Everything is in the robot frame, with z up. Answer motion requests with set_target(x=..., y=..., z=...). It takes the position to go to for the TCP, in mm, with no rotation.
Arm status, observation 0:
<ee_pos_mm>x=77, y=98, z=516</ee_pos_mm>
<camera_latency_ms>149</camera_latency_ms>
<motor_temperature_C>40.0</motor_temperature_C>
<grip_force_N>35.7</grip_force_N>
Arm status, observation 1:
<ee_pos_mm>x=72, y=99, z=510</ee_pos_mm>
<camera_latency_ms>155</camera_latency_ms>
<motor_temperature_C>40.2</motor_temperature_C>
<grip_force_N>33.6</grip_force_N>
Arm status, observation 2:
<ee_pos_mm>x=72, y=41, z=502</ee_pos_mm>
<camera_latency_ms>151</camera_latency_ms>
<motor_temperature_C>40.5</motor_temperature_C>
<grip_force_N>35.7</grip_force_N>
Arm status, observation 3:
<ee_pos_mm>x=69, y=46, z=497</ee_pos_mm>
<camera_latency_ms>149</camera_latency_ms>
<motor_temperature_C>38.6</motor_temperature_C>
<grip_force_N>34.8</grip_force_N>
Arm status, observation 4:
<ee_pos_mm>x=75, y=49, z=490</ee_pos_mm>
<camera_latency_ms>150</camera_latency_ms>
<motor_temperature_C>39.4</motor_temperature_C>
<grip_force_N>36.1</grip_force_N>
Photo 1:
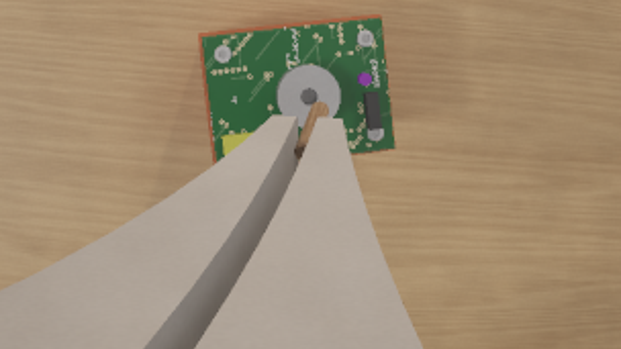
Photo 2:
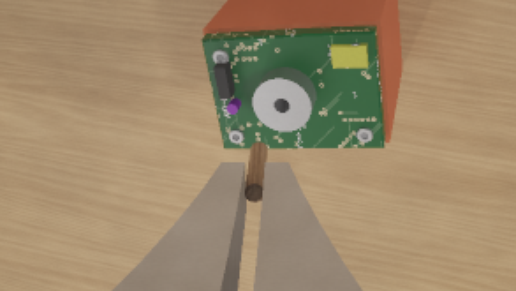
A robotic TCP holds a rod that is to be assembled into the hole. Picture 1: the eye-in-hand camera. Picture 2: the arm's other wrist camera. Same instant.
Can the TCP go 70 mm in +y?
set_target(x=75, y=119, z=490)
